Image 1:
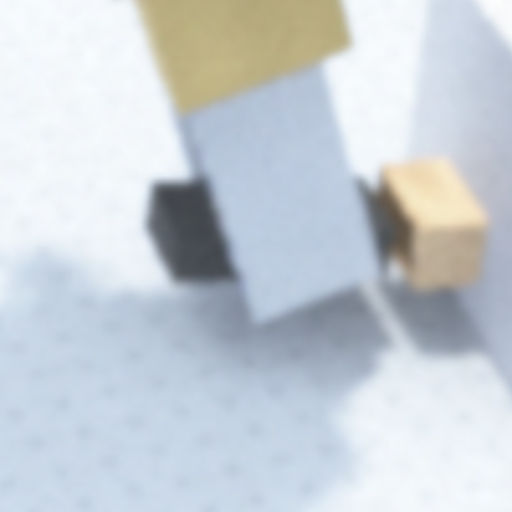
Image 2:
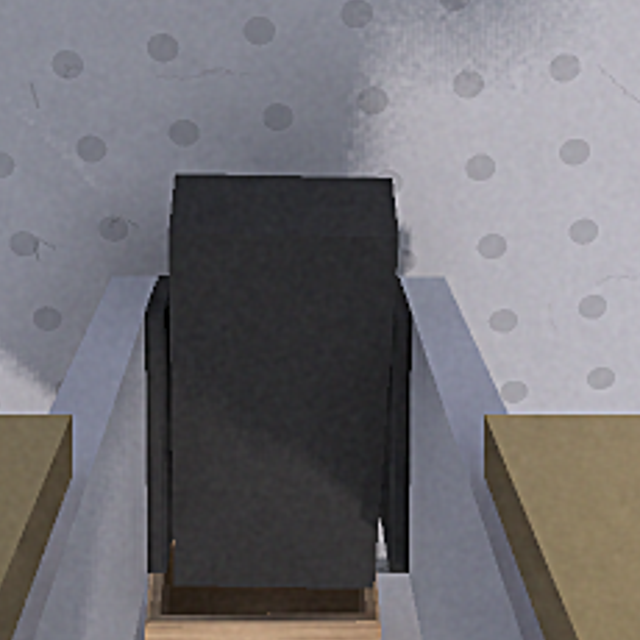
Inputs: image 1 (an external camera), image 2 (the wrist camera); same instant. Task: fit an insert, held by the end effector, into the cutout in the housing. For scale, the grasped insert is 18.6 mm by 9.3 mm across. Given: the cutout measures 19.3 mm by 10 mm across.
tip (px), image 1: (375, 224)
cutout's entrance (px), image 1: (394, 225)
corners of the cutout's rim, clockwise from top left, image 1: (379, 172), (416, 230), (409, 279), (372, 221)
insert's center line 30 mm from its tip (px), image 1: (210, 230)
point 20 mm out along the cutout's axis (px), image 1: (285, 234)
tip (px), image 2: (274, 551)
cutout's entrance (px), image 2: (263, 576)
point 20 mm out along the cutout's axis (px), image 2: (262, 409)
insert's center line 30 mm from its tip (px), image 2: (281, 293)
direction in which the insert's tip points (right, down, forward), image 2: [-0.02, 0.87, 0.50]
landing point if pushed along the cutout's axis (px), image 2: (274, 575)
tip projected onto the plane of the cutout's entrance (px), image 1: (392, 223)
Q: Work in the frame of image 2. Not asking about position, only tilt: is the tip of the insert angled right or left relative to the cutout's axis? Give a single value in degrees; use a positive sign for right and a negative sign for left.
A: -1
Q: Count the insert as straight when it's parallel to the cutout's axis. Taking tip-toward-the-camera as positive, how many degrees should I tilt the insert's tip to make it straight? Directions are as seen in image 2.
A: 2 degrees
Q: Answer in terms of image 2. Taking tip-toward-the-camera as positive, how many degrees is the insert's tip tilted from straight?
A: -2 degrees
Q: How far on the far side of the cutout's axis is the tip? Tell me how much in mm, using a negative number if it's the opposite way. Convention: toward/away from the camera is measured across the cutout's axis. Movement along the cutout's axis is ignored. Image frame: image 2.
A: 0.1
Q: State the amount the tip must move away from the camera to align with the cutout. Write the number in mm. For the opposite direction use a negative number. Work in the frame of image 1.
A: -1.0
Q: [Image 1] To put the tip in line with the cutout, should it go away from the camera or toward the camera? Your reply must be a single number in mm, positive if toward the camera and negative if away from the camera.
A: 1.0
